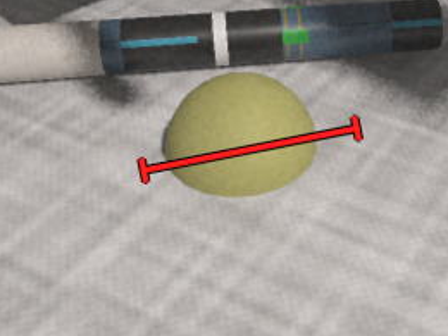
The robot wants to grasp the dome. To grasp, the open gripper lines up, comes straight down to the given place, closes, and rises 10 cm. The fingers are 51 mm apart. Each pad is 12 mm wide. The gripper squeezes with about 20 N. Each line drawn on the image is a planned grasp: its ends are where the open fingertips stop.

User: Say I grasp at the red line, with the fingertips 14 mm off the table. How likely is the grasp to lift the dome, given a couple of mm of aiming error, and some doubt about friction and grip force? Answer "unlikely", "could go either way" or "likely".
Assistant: unlikely
